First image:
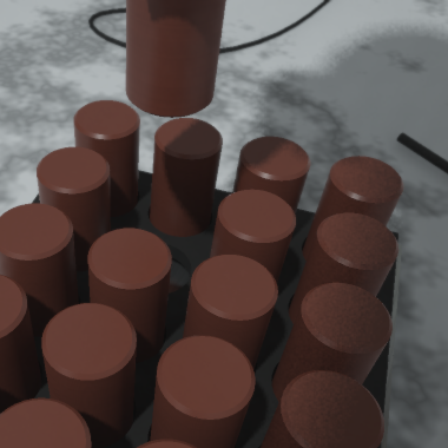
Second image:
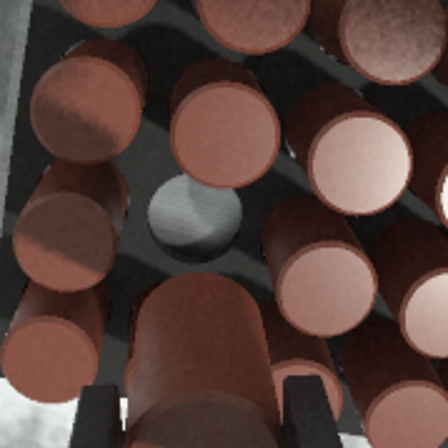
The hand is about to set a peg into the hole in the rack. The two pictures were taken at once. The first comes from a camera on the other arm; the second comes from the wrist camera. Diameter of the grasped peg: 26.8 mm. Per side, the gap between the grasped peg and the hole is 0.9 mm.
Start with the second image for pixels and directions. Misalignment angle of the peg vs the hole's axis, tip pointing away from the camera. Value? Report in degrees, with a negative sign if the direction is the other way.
0

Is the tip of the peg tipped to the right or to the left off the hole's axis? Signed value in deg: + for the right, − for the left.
0

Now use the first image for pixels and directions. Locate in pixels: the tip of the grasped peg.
(169, 94)

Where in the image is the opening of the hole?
(156, 267)

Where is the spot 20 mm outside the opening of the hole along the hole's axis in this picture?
(159, 232)

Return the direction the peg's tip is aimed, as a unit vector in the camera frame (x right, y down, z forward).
[-0.03, 0.65, 0.76]

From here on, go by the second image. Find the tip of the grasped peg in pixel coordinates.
(199, 328)

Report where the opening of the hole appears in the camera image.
(195, 219)

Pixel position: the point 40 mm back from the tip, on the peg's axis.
(203, 428)

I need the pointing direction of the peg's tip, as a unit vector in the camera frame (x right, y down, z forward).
[0.02, -0.47, 0.88]

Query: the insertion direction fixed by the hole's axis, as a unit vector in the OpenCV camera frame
[0.01, -0.46, 0.89]

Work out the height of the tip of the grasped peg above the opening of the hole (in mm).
77.7 mm

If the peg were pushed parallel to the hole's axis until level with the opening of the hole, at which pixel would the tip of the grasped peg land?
(194, 219)

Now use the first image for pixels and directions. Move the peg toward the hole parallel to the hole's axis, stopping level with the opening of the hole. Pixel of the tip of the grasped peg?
(156, 266)

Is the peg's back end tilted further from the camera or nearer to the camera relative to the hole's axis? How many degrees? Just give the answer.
0 degrees
